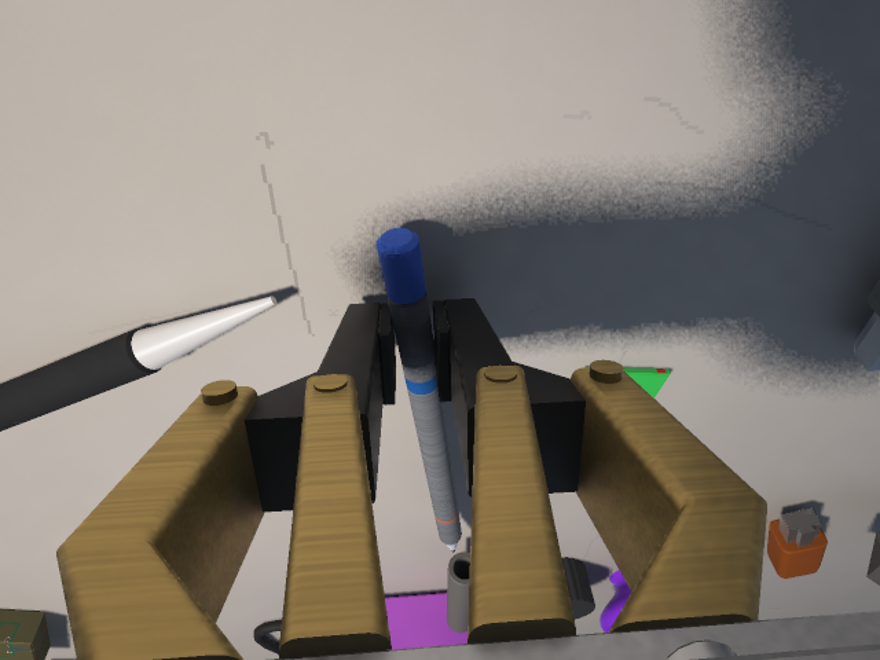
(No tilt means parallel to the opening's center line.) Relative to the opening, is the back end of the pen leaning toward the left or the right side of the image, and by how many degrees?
Toward the left side, 5 degrees

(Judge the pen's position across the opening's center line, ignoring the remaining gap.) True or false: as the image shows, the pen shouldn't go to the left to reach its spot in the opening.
True

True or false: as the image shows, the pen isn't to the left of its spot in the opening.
False

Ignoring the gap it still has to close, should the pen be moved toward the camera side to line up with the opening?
Yes

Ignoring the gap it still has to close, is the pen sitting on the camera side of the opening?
No

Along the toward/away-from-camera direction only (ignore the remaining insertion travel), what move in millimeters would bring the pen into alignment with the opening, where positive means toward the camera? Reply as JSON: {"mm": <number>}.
{"mm": 2.2}
